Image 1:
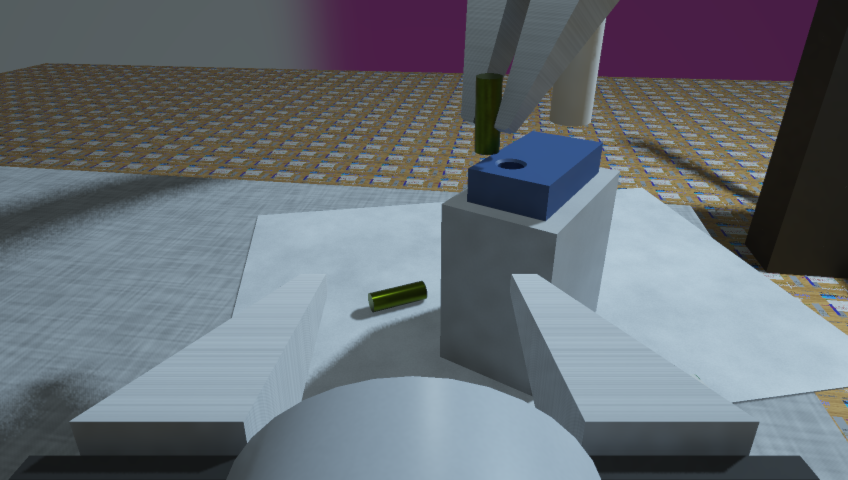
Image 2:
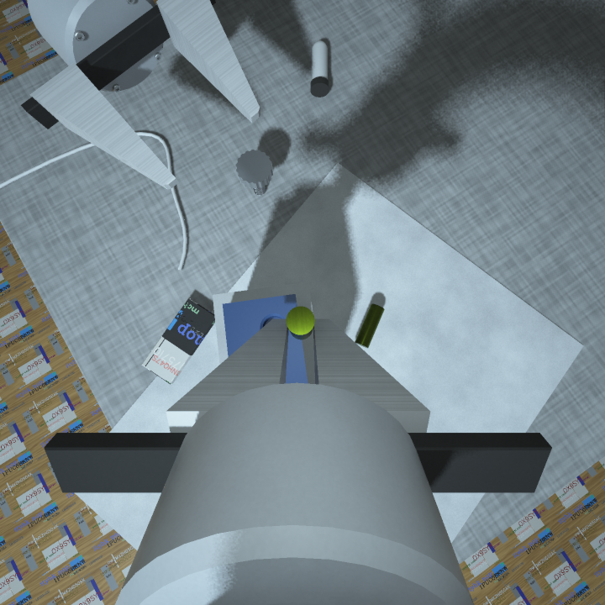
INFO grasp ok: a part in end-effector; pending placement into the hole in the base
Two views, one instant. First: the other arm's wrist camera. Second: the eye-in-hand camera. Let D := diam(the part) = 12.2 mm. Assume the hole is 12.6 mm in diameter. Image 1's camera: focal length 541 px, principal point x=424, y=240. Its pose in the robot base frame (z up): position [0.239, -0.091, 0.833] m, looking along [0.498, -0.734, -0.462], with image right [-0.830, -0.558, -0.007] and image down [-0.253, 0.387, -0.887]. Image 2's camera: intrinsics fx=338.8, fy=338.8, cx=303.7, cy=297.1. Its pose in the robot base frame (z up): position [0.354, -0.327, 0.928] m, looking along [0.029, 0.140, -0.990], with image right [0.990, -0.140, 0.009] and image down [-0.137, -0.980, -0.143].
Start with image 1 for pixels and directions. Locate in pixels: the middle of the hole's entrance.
x=510, y=163
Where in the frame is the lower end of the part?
x=486, y=150
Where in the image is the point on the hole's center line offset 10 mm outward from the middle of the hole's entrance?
x=512, y=143
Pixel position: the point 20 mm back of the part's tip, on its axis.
x=488, y=110
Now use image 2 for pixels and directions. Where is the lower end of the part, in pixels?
x=301, y=328
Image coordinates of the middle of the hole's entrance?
x=274, y=327
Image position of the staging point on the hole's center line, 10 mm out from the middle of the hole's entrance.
x=272, y=326
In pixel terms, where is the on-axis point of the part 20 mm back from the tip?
x=300, y=324
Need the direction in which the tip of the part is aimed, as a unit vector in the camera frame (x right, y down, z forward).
[0.00, 0.18, 0.98]
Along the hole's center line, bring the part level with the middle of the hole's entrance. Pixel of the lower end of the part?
x=301, y=328
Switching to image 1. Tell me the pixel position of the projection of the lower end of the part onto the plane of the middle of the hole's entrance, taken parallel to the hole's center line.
x=486, y=157
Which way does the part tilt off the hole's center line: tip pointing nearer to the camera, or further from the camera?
Further
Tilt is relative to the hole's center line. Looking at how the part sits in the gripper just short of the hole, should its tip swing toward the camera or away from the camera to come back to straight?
Its tip should swing 2° toward the camera.
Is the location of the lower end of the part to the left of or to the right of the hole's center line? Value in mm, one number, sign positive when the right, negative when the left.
-11.7
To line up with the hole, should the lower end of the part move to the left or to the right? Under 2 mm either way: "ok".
Right
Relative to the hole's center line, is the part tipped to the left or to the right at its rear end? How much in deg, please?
1 degree left
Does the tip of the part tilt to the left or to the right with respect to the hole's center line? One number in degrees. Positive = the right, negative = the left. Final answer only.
1
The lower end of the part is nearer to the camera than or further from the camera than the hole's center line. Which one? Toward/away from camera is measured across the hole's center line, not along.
Further
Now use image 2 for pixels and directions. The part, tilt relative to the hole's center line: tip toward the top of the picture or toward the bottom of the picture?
Down
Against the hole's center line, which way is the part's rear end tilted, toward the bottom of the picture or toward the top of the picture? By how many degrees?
2 degrees up
